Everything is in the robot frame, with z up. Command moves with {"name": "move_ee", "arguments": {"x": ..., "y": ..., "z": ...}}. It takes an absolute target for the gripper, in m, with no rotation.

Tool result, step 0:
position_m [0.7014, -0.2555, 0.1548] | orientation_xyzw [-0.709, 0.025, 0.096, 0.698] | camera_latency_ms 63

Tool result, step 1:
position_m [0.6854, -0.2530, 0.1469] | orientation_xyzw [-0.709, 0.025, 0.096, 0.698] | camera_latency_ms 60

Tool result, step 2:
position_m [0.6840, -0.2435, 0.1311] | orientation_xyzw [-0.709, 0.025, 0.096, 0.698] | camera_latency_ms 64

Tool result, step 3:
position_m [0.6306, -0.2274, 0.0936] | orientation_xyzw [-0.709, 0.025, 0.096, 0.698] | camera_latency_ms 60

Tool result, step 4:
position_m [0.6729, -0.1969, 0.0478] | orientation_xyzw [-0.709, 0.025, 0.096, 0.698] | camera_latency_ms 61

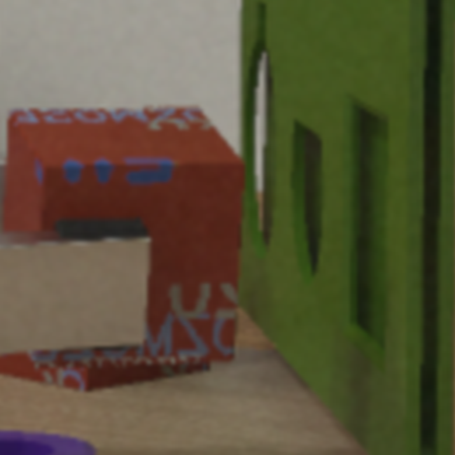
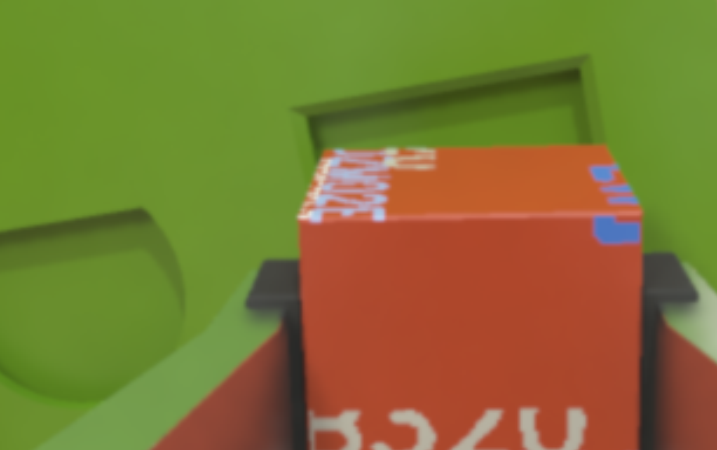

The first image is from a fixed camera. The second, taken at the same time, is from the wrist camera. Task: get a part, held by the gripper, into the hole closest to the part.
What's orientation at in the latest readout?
[-0.709, 0.025, 0.096, 0.698]
